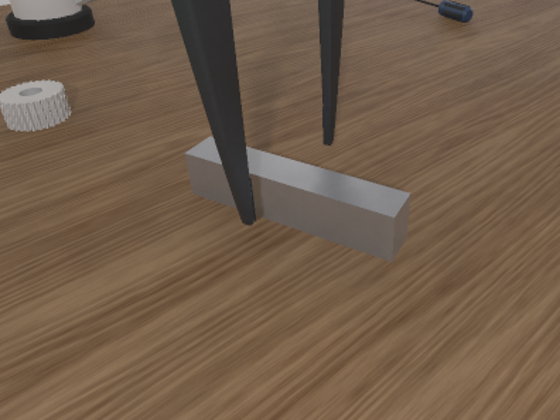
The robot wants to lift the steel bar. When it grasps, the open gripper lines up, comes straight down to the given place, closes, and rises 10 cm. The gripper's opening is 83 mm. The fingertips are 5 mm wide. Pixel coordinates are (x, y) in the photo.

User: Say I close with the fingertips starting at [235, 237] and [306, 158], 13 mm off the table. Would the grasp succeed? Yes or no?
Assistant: Yes
